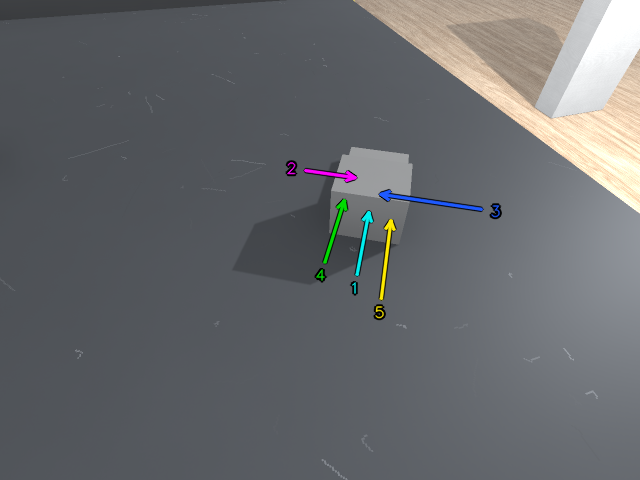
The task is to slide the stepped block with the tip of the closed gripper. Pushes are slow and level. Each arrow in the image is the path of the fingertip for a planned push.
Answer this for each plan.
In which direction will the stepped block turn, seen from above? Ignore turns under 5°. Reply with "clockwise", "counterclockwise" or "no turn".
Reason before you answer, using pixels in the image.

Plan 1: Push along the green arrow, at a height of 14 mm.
Center of mass: (371, 191)
Path: (324, 262) to (344, 200)
Looking along the push, its line passes 16 mm left of the center of mass.
Pushing on the left turns it clockwise.
Answer: clockwise
